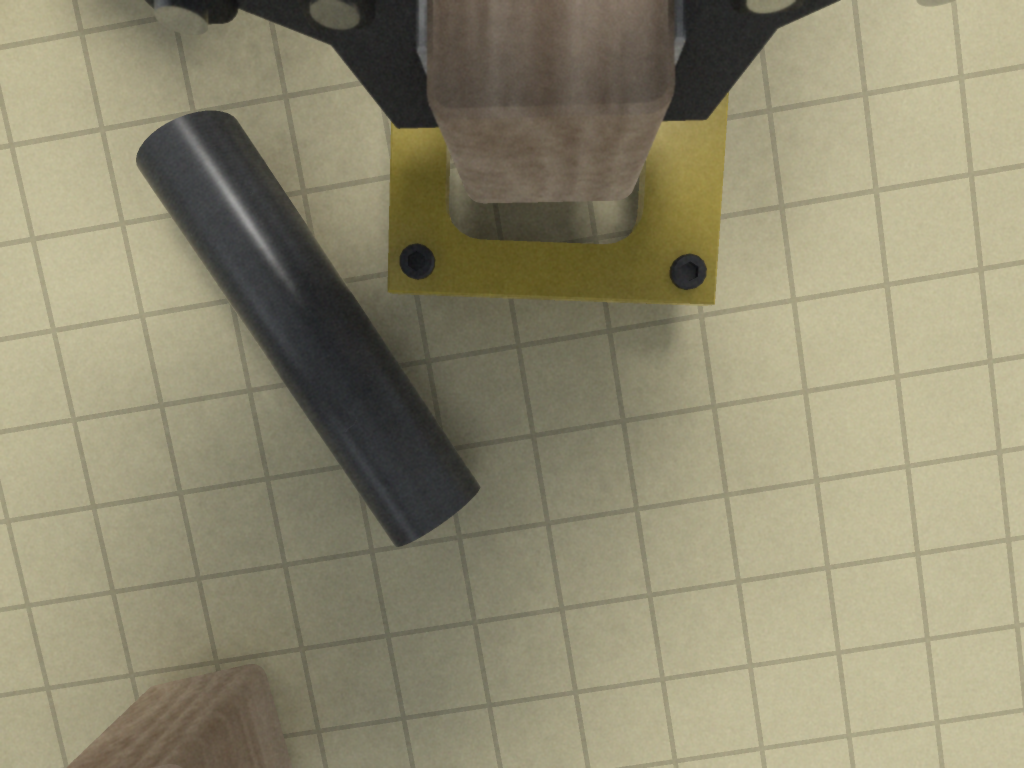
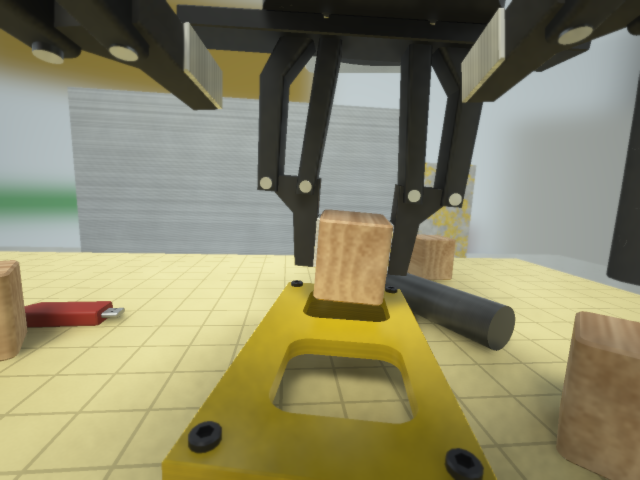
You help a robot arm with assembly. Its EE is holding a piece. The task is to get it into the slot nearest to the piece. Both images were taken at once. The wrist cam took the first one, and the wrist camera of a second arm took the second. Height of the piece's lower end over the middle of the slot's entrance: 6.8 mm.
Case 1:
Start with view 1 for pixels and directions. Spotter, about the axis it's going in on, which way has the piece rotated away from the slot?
Counterclockwise
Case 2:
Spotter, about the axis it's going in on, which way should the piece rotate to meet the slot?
Clockwise
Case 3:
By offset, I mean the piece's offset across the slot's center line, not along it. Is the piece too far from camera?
Yes
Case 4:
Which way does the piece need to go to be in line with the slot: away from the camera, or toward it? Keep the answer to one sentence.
It needs to go toward the camera.
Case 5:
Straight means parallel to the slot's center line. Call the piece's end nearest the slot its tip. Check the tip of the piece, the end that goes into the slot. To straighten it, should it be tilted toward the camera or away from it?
Away from it
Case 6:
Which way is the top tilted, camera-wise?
Away from the camera.
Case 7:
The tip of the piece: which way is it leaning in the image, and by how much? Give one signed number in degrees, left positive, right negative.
-4°
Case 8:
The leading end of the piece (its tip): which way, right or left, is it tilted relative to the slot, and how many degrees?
Right, 4°
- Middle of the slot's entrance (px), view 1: (546, 140)
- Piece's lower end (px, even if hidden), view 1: (549, 119)
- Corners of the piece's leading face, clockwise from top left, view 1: (470, 44), (628, 38), (629, 196), (470, 199)
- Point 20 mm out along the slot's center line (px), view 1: (553, 94)
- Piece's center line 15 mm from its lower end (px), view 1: (549, 71)
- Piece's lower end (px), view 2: (347, 289)
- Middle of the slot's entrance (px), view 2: (346, 303)
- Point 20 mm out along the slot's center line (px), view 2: (348, 259)
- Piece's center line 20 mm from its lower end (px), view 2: (351, 245)
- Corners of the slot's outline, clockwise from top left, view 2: (311, 288), (382, 293), (392, 323), (300, 316)
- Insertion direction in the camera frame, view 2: [-0.04, 0.99, 0.15]
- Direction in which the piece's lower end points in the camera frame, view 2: [-0.08, 0.97, 0.24]
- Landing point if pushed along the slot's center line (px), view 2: (346, 304)
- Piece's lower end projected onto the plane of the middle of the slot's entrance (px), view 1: (547, 133)
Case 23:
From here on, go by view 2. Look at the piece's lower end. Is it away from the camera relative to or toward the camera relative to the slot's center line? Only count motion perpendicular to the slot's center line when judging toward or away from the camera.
Toward
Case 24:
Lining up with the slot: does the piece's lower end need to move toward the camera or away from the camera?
Away
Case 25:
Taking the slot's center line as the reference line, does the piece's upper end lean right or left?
Right
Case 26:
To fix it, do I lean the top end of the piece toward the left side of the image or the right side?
Left side
